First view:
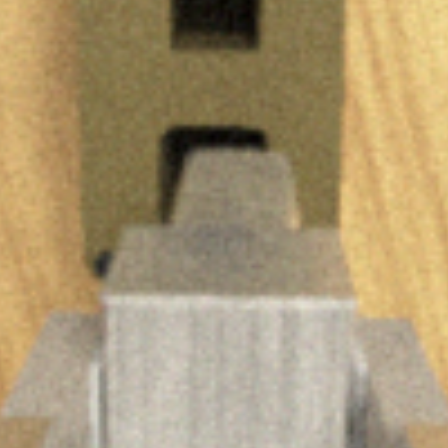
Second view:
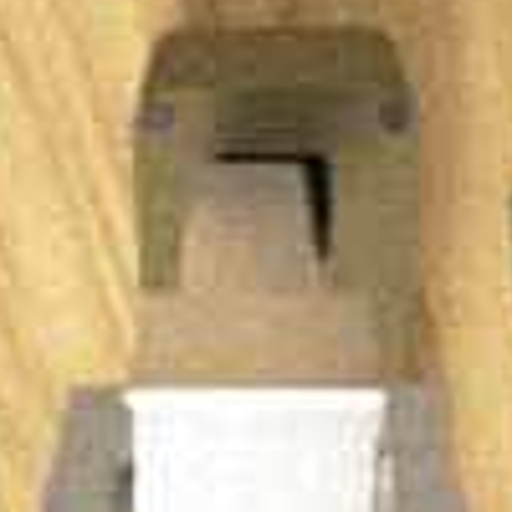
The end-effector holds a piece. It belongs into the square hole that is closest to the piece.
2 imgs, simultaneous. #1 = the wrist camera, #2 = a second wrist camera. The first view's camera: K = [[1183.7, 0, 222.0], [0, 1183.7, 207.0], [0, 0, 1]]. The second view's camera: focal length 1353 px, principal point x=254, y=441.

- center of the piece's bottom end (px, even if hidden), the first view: x=237, y=201
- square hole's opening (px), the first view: x=214, y=180
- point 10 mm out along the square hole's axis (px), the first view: x=213, y=190
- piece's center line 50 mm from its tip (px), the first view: x=233, y=273
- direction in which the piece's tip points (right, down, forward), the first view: [0.02, -0.25, 0.97]
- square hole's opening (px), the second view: x=272, y=210
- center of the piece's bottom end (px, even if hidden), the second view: x=247, y=216
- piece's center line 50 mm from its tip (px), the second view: x=250, y=320
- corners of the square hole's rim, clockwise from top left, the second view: x=212, y=152, x=333, y=152, x=330, y=264, x=214, y=265
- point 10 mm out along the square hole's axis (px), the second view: x=273, y=228

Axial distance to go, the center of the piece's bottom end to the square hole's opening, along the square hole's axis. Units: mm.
Unclear from this far: roughly 1 to 28 mm. A closer look would settle it.
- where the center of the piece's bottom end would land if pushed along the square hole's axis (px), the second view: x=247, y=198
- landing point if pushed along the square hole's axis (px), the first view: x=237, y=191

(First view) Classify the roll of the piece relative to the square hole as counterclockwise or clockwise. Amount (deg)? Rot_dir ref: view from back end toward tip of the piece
0°

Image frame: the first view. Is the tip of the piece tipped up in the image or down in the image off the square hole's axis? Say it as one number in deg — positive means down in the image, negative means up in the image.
-2

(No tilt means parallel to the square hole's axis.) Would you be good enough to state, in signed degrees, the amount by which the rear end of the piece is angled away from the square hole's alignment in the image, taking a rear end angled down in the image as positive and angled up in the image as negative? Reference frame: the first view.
+2°

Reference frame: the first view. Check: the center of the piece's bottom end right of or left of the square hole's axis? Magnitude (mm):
right, 5.0 mm

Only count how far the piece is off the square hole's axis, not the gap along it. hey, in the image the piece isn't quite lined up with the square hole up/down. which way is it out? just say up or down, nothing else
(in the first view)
down

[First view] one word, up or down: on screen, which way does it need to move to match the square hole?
up

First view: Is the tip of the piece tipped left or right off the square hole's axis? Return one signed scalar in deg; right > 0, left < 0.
1

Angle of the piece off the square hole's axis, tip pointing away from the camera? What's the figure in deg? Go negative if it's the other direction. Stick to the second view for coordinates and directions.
2

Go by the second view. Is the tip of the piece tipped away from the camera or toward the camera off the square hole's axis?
away
